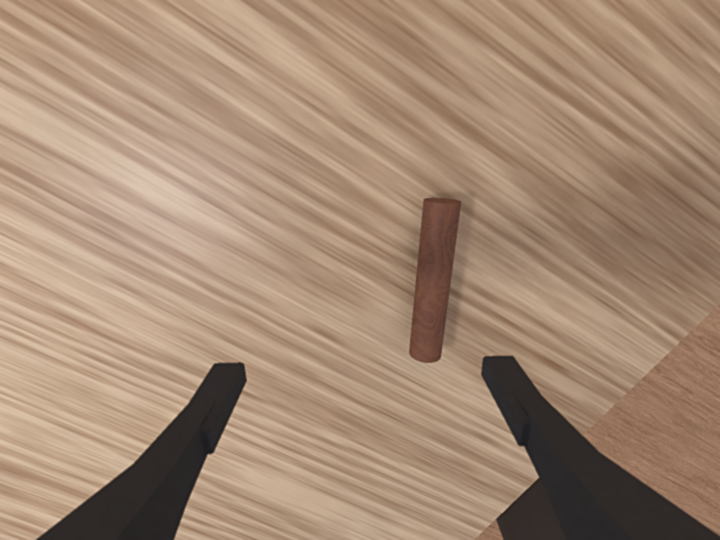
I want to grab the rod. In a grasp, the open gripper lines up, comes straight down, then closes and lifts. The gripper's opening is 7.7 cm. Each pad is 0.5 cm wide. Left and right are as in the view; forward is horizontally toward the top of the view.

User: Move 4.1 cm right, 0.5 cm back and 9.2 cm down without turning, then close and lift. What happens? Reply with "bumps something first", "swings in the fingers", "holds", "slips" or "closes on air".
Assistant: holds
